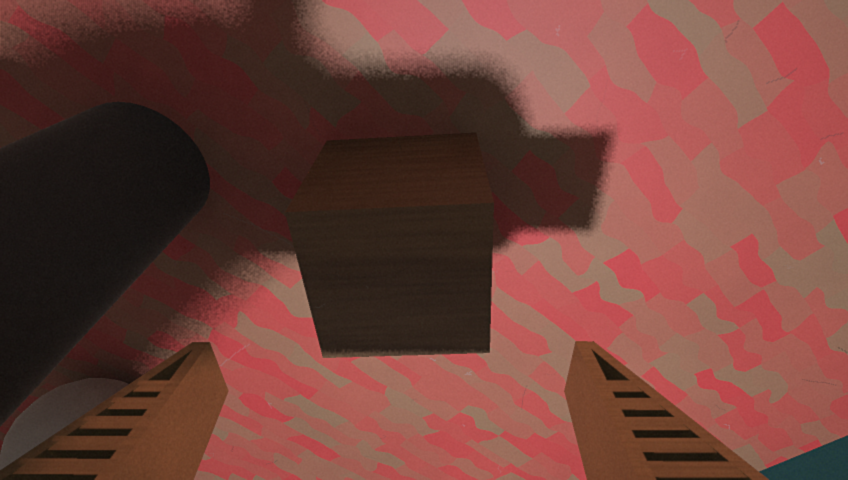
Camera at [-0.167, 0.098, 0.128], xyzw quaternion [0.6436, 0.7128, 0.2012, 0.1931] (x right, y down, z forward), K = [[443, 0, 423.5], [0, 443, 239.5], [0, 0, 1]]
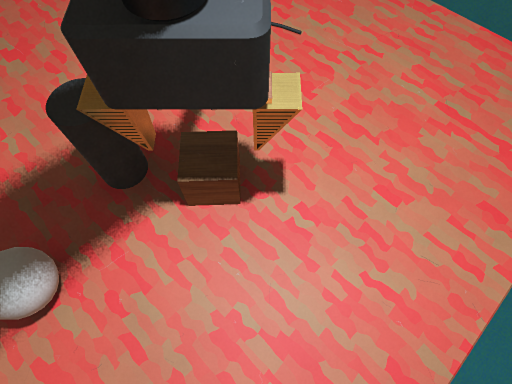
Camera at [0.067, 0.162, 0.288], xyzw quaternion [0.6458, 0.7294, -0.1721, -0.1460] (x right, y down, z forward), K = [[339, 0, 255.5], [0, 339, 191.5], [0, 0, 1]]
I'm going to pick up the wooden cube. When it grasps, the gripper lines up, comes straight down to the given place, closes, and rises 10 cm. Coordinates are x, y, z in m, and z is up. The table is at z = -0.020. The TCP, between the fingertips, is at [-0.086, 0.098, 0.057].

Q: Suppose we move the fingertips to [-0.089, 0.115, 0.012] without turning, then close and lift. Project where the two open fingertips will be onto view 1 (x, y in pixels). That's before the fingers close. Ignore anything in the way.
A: [329, 256] and [589, 254]

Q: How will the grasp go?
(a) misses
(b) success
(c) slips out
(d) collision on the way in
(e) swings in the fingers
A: d

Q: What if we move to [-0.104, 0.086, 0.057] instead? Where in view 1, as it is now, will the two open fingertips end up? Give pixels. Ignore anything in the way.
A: [149, 305] and [535, 303]

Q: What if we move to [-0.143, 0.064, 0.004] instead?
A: [141, 56] and [449, 50]

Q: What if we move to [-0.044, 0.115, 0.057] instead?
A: [302, 471] and [589, 473]

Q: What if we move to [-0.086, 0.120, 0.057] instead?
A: [312, 374] and [661, 374]

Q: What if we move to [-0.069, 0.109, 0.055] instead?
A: [274, 411] and [592, 411]
